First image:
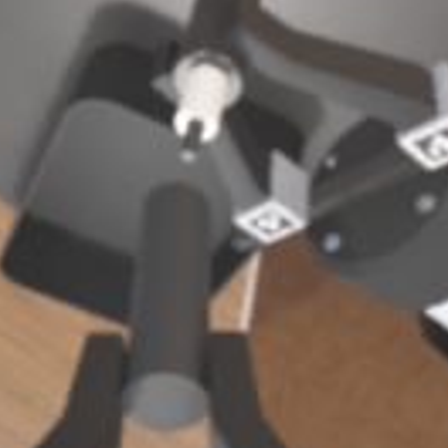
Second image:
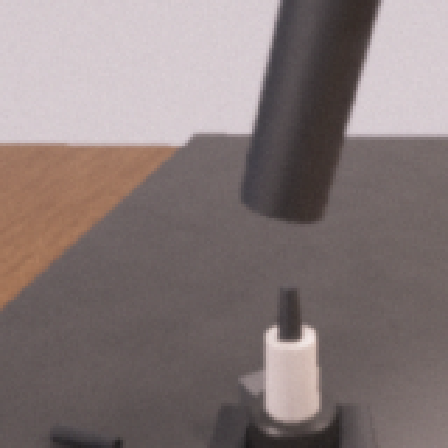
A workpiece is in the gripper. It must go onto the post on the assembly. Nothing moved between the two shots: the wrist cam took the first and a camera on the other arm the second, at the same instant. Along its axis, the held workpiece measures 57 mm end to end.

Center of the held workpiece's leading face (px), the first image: [176, 208]
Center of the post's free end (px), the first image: [187, 156]
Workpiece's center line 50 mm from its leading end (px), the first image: [166, 375]
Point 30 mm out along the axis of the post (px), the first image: [162, 254]
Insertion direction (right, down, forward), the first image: [0.15, -0.75, 0.64]
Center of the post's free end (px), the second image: [288, 285]
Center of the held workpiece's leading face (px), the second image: [281, 207]
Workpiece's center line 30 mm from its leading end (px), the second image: [324, 28]
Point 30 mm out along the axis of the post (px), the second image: [283, 123]
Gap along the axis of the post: 15.7 mm
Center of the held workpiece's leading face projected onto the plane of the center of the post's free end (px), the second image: [284, 288]
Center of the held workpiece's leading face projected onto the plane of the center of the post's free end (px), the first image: [188, 160]

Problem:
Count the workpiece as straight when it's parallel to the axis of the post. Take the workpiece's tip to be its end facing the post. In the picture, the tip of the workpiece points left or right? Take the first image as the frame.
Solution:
left

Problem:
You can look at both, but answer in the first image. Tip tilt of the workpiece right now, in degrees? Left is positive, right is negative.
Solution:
+7°

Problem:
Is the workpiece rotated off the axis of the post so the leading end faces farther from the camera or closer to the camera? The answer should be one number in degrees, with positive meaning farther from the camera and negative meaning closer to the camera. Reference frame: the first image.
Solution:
13

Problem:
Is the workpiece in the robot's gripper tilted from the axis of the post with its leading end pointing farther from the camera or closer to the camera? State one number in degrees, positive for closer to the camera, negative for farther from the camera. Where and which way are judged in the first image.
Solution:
-13

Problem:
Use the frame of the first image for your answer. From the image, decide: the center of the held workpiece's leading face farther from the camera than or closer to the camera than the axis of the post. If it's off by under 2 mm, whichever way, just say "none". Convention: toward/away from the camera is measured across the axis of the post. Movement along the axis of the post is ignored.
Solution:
none
